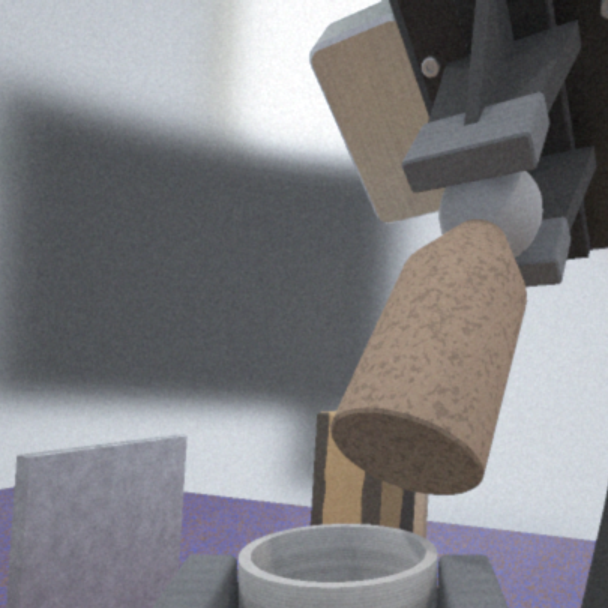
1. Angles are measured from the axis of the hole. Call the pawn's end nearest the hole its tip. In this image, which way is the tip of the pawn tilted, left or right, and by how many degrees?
Left, 20 degrees
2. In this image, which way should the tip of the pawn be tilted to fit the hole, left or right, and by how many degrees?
Right, 20 degrees
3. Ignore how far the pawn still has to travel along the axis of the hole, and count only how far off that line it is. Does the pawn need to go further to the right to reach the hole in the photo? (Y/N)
N
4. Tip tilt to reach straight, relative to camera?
33° away from the camera.
